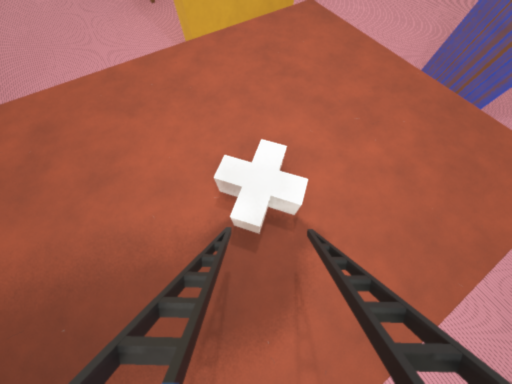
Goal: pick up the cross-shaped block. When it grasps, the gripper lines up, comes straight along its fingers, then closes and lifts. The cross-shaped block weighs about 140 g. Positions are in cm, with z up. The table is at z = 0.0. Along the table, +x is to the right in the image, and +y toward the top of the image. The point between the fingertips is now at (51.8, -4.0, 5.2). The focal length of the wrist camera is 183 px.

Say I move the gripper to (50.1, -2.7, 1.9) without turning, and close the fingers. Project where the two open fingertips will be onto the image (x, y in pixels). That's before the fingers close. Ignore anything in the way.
(218, 225) and (279, 226)

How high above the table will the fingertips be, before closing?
1.9 cm

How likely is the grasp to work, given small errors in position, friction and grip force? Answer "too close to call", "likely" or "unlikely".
too close to call
